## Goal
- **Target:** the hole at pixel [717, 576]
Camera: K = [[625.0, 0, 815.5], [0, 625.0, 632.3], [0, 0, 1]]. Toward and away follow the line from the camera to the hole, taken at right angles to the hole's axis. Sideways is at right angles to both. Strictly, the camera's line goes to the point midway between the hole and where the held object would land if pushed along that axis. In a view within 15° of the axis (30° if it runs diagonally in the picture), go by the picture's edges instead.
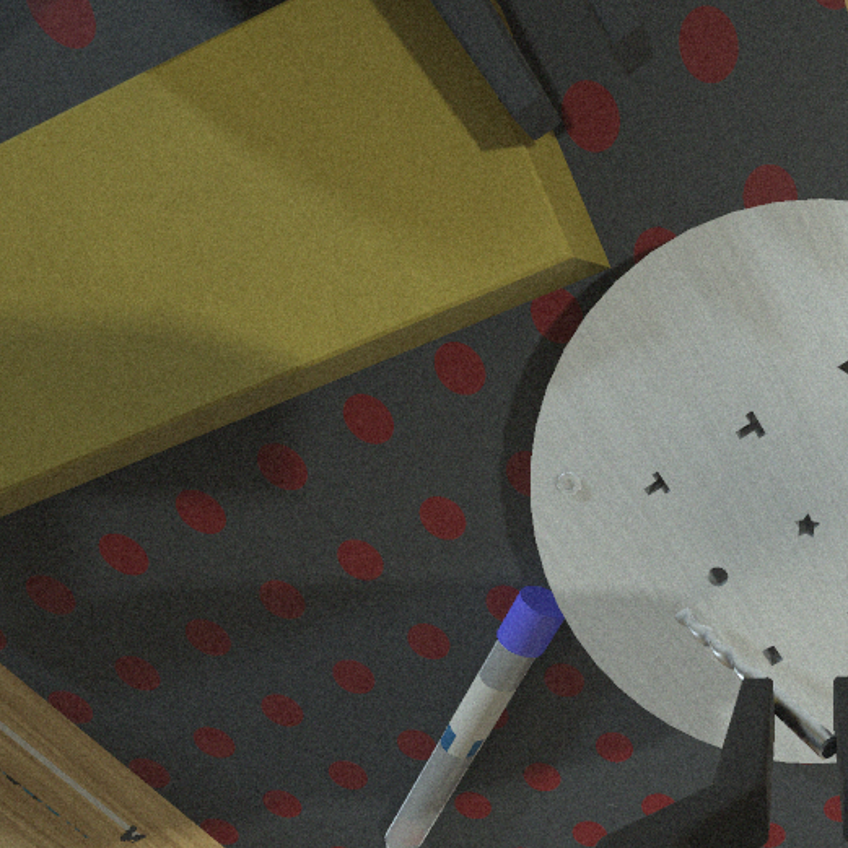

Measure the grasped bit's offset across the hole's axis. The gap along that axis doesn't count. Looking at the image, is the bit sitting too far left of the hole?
Yes
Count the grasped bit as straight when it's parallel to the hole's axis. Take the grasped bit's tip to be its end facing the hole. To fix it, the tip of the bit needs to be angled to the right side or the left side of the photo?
It needs to be angled to the right side.
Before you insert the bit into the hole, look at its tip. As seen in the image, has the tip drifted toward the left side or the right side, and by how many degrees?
The left side, 31 degrees
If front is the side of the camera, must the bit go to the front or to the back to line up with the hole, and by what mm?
To the front, 8.8 mm.
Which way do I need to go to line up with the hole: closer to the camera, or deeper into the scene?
Closer to the camera.
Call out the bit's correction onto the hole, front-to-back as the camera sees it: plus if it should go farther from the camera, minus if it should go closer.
-8.8 mm
